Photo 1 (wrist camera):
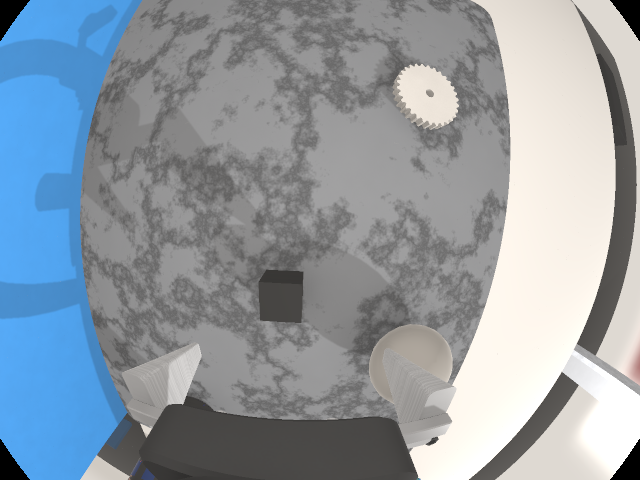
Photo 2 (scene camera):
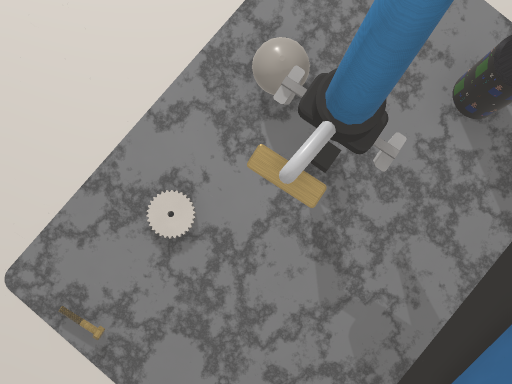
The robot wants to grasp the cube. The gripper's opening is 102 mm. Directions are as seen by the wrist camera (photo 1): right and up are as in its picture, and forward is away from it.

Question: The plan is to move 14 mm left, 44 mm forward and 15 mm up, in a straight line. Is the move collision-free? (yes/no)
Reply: yes

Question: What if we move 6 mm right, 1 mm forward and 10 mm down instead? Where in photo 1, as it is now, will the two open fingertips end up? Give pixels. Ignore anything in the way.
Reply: (213, 365) and (391, 368)

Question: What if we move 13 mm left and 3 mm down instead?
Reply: (182, 351) and (360, 361)

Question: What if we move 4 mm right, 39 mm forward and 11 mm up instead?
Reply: (228, 312) and (375, 315)

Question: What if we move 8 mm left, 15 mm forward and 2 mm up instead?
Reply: (199, 335) and (365, 342)

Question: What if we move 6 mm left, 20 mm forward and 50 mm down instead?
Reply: (217, 396) and (361, 402)

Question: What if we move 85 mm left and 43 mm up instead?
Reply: (98, 266) and (223, 278)

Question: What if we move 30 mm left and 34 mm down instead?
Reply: (171, 387) and (328, 405)

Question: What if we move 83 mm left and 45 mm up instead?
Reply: (100, 263) and (227, 274)
